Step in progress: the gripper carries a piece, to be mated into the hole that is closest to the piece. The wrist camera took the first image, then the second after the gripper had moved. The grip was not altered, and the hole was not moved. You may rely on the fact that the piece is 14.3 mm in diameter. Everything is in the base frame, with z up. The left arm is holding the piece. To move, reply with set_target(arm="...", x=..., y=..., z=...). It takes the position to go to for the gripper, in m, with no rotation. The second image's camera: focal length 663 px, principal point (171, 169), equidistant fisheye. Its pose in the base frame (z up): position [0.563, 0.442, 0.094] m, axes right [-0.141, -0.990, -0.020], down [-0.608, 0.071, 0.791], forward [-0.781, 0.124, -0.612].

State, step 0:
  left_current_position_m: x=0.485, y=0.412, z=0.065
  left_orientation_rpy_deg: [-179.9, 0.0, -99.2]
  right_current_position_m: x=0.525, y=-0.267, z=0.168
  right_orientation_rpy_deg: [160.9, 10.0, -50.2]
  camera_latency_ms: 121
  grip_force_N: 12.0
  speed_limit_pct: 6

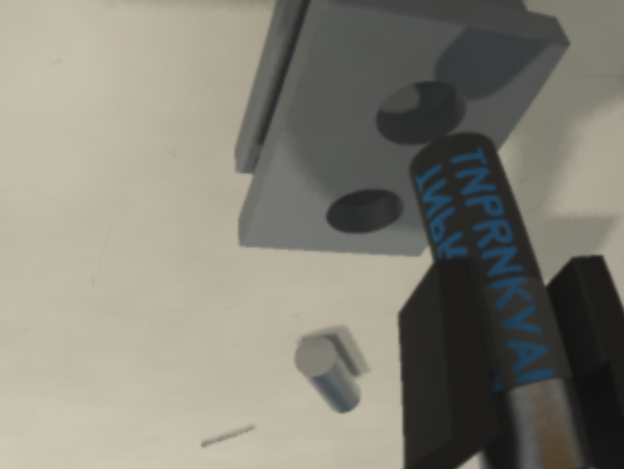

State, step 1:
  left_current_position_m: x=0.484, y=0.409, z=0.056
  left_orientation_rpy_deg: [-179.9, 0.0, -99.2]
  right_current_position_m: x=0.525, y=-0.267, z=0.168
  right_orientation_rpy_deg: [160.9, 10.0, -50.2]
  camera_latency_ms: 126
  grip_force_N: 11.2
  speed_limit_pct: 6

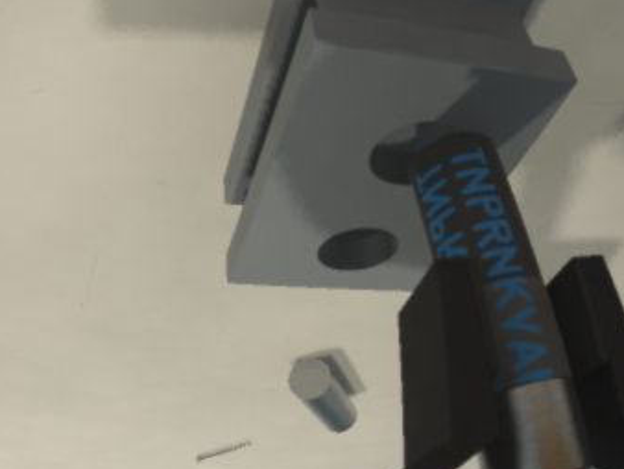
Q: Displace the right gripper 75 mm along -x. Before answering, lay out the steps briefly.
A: Now at x=0.525, y=-0.267, z=0.168
Move by x=-0.075, y=0.000, z=0.000
x: 0.525 - 0.075 = 0.450
y: -0.267 + 0.000 = -0.267
z: 0.168 + 0.000 = 0.168
=> set_target(arm="right", x=0.450, y=-0.267, z=0.168)

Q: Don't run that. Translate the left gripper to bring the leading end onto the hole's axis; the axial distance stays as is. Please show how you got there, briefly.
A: Now at x=0.484, y=0.409, z=0.056
Move by x=0.000, y=0.005, z=0.000
x: 0.484 + 0.000 = 0.484
y: 0.409 + 0.005 = 0.414
z: 0.056 + 0.000 = 0.056
=> set_target(arm="left", x=0.484, y=0.414, z=0.056)
